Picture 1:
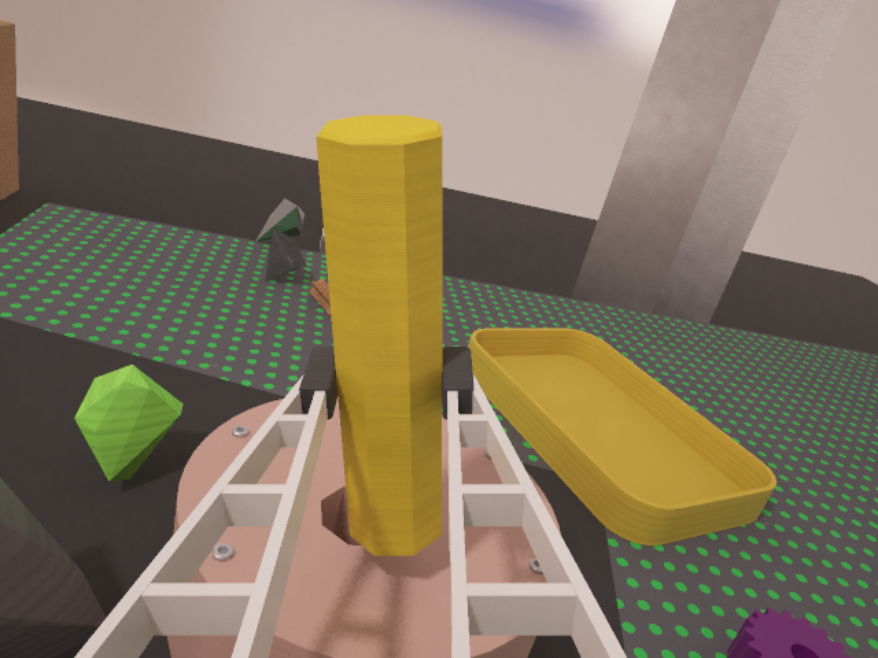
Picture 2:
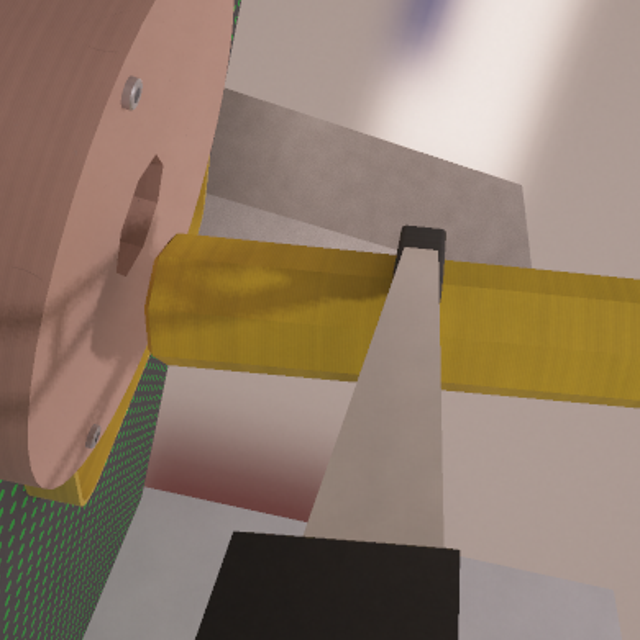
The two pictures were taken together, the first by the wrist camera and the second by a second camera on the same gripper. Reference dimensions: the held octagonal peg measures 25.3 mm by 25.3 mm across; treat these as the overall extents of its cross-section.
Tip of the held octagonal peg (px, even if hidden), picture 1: (396, 524)
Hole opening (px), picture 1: (363, 514)
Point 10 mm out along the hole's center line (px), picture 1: (369, 489)
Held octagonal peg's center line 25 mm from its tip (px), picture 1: (394, 454)
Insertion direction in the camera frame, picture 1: [-0.24, 0.88, 0.41]
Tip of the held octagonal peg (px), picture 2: (166, 299)
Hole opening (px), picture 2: (140, 216)
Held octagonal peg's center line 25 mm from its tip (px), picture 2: (290, 310)
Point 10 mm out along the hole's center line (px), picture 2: (188, 230)
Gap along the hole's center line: 11 mm
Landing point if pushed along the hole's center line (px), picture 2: (110, 284)
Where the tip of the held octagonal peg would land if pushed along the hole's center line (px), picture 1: (388, 553)
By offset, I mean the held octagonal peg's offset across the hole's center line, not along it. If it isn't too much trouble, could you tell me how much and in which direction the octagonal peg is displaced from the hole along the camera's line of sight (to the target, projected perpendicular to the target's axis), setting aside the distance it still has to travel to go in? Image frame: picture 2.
7 mm toward the camera
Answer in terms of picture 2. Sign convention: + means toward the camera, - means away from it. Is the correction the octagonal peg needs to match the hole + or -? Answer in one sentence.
The correction is -.
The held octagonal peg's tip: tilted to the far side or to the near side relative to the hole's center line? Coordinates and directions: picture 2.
Far side
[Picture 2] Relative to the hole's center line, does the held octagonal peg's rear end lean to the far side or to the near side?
Near side
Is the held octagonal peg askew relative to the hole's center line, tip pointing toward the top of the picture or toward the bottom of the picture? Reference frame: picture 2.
Down
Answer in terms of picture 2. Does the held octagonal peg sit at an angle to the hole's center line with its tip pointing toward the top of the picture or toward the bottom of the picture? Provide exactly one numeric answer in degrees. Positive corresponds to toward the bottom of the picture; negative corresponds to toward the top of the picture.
10
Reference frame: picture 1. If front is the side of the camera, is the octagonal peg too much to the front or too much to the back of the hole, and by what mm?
Too much to the front, 13 mm.
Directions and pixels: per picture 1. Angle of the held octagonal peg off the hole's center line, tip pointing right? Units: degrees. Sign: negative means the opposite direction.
13
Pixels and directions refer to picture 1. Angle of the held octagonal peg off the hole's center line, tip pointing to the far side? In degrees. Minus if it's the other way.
4
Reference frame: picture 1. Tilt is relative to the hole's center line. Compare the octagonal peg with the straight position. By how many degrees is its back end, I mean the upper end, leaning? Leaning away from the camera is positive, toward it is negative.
-4°
